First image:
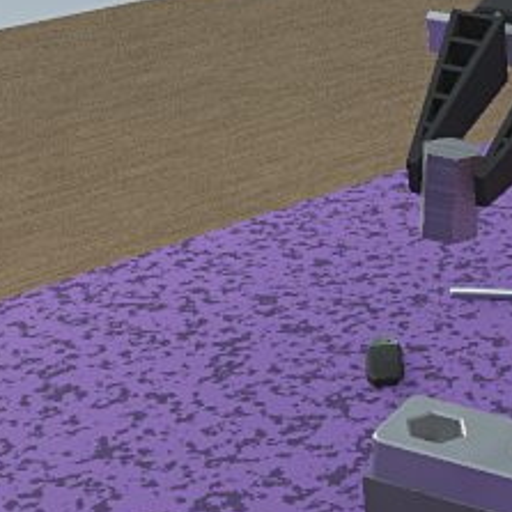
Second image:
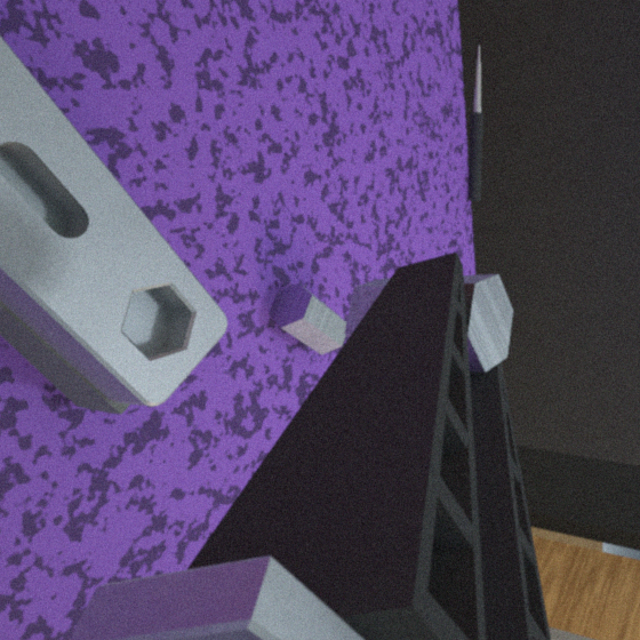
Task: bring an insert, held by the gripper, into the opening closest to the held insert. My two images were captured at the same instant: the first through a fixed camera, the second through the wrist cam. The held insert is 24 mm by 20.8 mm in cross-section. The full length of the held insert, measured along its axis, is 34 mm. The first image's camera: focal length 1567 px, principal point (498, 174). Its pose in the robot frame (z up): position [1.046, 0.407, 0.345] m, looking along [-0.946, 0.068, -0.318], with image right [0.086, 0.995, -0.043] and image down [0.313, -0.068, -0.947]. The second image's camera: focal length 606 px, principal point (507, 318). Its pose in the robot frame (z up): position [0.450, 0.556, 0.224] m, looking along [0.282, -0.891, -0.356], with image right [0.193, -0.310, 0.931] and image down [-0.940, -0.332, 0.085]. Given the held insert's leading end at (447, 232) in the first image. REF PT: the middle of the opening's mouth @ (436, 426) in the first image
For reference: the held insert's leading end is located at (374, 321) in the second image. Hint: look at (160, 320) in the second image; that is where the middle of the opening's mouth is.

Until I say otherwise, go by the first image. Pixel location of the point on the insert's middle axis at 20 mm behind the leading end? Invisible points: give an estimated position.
(450, 183)
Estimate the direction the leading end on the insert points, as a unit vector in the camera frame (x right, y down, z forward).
[-0.07, 0.93, 0.36]
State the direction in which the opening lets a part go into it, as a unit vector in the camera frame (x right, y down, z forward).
[-0.07, 0.93, 0.36]
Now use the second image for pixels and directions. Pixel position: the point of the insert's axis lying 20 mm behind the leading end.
(440, 322)
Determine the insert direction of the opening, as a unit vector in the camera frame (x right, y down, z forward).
[-0.90, 0.00, 0.43]
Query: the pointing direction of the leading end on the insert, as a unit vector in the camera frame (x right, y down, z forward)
[-0.90, 0.00, 0.43]
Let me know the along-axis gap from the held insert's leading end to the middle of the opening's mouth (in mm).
85
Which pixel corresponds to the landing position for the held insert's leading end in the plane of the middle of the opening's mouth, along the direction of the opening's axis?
(160, 321)
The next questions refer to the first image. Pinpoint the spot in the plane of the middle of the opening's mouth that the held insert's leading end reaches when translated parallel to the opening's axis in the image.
(436, 426)
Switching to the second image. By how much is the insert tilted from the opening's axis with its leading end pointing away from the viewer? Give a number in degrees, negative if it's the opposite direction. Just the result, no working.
0
